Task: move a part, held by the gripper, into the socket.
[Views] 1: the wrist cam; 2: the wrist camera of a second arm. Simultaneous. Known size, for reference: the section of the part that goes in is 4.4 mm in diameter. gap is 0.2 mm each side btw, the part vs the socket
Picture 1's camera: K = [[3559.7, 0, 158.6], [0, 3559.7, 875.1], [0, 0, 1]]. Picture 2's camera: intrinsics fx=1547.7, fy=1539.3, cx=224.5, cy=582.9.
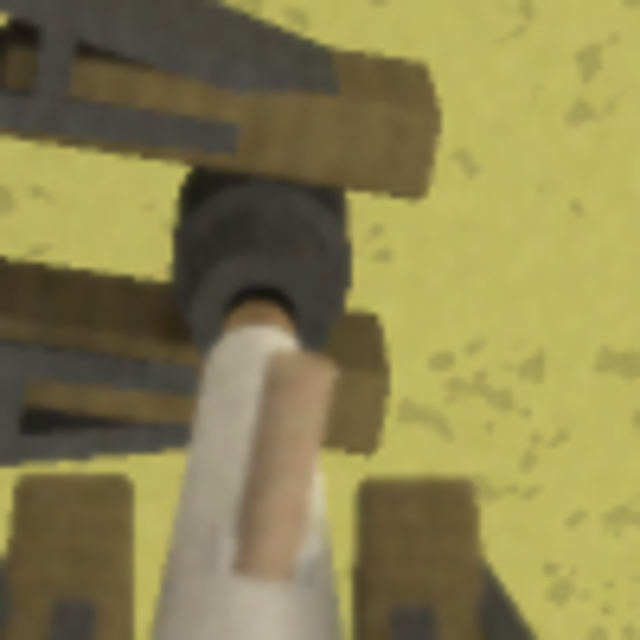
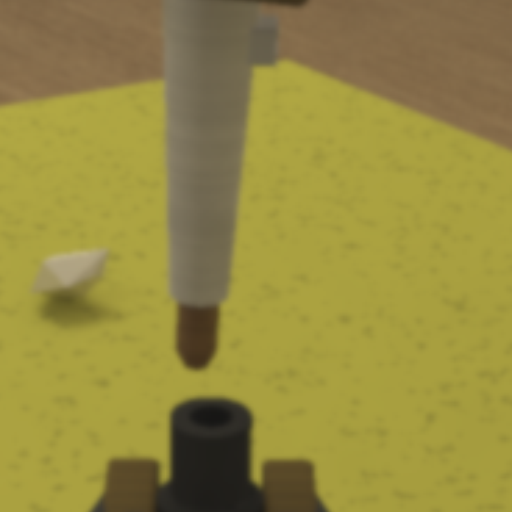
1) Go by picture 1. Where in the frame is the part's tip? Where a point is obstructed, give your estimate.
(258, 326)
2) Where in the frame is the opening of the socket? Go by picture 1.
(260, 320)
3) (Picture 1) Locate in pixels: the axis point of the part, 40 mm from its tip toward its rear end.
(248, 600)
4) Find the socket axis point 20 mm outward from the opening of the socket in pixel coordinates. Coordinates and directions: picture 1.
(258, 429)
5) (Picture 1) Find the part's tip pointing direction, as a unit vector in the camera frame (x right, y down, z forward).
[0.04, -0.49, 0.87]
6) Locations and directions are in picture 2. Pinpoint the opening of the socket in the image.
(211, 416)
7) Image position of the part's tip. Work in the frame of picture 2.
(195, 364)
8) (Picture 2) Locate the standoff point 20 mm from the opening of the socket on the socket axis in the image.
(212, 239)
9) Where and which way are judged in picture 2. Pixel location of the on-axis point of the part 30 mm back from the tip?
(208, 75)
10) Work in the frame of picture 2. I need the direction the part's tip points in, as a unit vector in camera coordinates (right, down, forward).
[-0.05, 0.81, 0.58]
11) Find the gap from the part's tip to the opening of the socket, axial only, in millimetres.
6 mm
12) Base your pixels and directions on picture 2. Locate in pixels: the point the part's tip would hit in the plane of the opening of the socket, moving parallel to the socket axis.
(195, 417)
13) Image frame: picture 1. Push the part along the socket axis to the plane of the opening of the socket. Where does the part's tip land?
(259, 294)
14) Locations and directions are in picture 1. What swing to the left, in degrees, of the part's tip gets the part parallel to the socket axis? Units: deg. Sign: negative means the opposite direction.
0
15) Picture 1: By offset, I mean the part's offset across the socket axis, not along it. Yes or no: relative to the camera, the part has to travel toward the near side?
No
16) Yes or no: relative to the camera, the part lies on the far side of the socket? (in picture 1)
No
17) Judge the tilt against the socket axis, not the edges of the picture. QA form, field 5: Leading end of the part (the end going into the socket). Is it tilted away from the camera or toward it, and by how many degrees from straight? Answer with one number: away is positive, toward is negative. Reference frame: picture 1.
-2°
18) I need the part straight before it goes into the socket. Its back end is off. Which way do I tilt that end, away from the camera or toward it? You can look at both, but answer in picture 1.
Toward the camera.
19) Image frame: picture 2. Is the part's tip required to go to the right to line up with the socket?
yes
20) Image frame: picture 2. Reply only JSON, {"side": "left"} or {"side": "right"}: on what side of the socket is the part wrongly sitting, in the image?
{"side": "left"}
